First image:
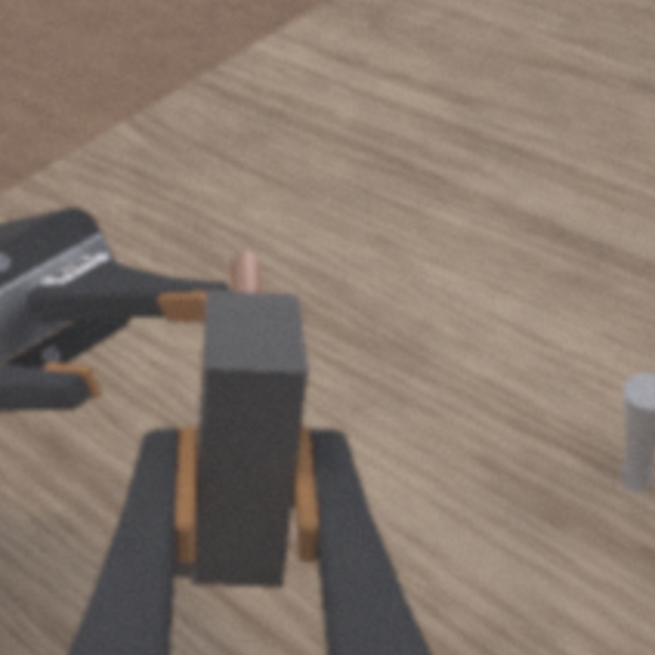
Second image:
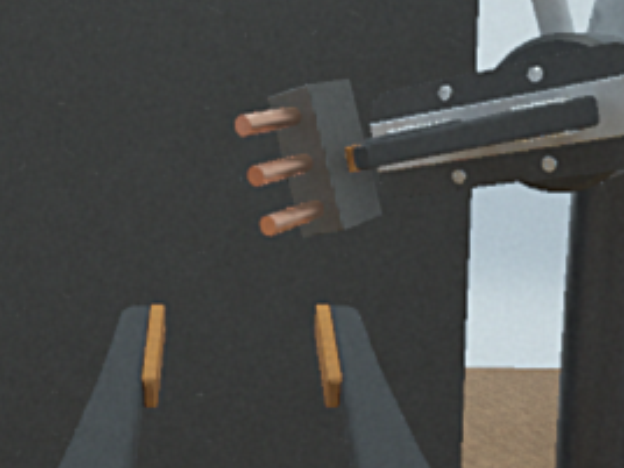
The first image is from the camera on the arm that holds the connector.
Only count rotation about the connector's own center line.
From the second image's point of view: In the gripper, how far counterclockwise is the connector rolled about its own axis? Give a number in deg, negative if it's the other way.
+4

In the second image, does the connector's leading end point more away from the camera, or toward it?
toward

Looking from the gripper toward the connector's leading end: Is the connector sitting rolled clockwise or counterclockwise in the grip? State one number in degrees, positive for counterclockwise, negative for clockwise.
-4

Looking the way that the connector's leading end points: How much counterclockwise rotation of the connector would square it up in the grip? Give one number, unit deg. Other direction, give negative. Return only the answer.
+4

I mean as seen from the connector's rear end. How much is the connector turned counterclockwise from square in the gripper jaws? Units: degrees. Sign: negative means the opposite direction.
-4
